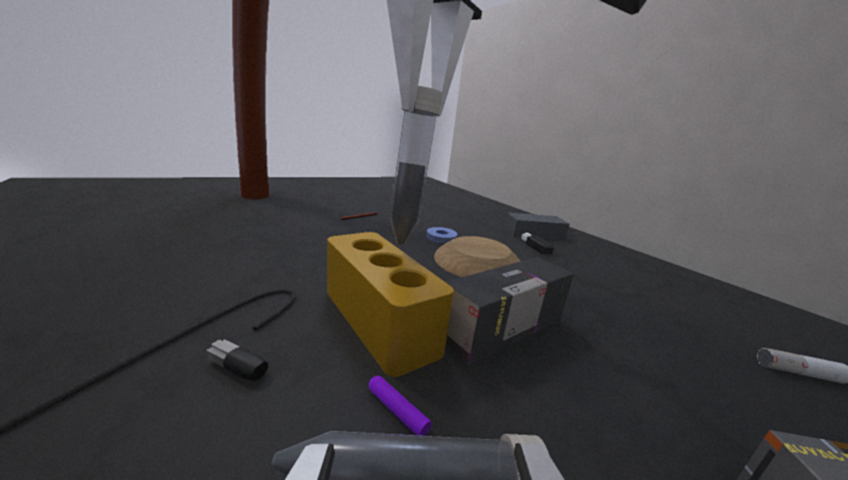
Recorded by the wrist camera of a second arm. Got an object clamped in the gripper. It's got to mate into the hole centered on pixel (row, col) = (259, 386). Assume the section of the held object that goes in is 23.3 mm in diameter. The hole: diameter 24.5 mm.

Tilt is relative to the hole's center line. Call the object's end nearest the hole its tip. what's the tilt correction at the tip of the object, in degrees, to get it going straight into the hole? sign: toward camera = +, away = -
-5.8°
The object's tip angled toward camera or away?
toward
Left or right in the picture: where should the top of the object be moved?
Left
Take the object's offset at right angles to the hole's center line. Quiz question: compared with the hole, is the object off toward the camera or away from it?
Away from it
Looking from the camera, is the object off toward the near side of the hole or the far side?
Far side
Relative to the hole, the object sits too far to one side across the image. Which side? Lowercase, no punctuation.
right
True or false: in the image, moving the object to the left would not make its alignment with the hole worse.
True
